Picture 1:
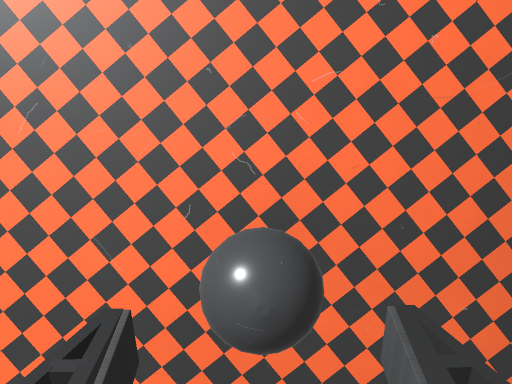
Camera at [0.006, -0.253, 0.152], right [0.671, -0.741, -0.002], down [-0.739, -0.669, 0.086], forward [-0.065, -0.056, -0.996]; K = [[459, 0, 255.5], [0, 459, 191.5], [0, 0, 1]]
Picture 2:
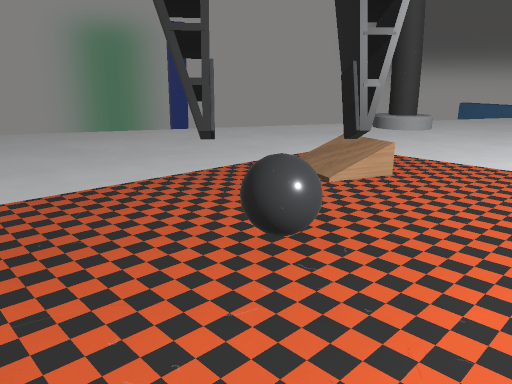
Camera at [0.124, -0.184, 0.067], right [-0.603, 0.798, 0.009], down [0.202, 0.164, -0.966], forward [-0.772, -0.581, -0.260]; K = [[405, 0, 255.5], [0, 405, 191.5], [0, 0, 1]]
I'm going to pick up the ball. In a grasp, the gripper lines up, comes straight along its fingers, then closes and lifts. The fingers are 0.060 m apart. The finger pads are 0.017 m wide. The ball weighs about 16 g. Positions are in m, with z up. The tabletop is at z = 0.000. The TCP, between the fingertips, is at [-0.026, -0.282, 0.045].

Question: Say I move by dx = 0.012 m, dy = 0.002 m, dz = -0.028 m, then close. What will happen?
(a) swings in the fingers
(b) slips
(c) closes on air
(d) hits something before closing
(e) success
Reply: e

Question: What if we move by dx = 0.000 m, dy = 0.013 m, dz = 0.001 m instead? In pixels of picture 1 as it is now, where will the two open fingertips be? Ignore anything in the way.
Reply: [95, 302] and [346, 299]

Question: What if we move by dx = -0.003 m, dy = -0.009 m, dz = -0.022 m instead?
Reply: [172, 334] and [379, 332]
